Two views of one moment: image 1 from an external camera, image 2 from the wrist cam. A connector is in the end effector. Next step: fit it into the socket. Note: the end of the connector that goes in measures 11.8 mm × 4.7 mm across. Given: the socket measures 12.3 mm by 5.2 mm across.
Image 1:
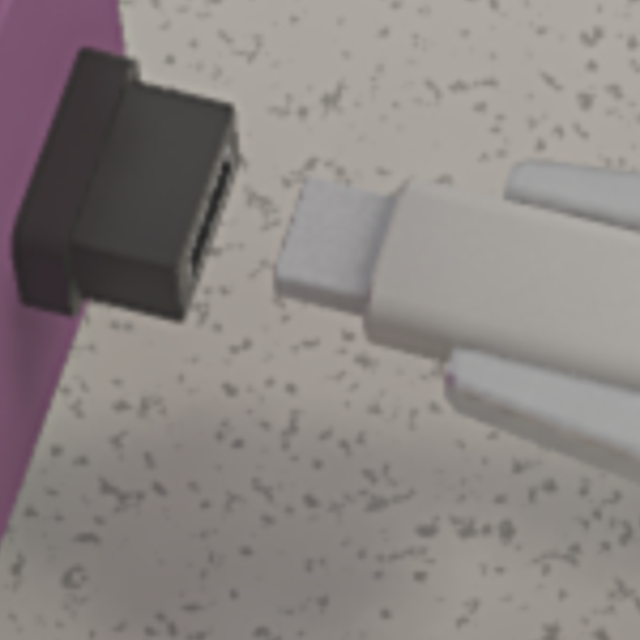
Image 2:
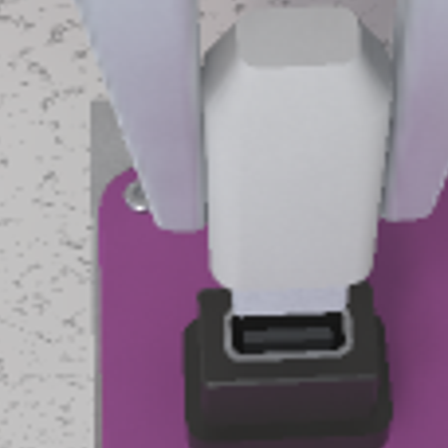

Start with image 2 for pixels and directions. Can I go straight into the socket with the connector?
Yes. It's lined up and straight, so slide it straight in.
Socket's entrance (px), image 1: (209, 214)
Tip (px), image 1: (290, 234)
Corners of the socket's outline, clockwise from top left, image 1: (227, 148), (230, 174), (192, 281), (189, 256)
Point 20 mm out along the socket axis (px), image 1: (408, 264)
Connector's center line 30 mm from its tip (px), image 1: (590, 309)
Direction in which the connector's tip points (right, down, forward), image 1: [-0.96, -0.23, 0.16]
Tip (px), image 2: (289, 295)
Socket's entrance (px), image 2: (287, 331)
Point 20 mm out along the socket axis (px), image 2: (291, 238)
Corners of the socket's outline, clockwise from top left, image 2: (230, 313), (342, 307), (346, 349), (232, 355)
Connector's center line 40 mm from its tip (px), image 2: (296, 71)
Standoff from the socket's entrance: 8.1 mm
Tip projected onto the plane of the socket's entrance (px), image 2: (287, 331)
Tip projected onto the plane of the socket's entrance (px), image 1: (209, 214)
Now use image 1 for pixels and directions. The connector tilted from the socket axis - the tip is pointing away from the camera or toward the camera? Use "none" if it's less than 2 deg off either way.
none
